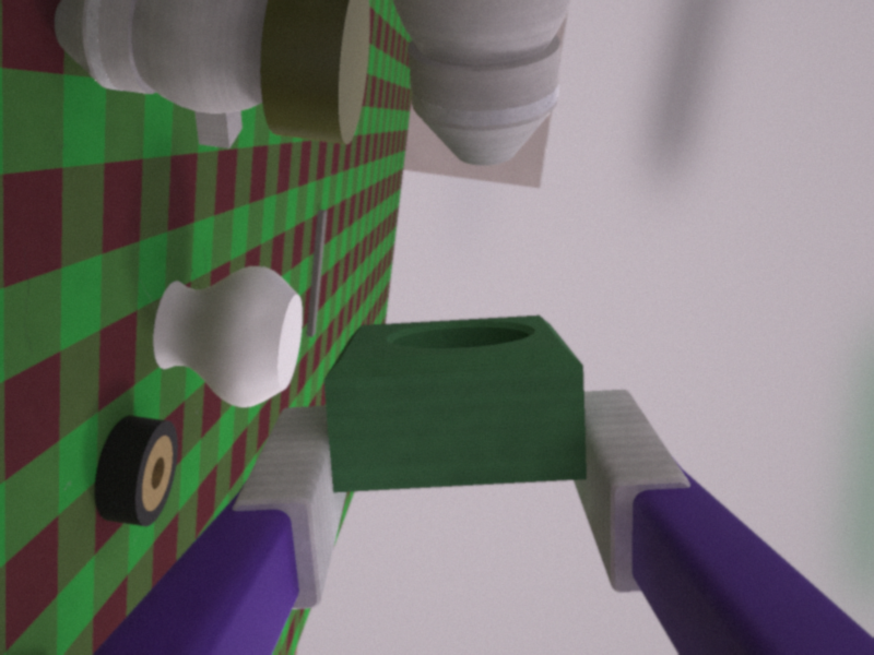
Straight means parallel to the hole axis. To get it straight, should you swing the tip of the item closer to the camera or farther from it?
closer
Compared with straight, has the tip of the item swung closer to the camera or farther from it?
farther
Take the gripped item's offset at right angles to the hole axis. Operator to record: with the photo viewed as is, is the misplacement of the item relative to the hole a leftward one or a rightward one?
Rightward
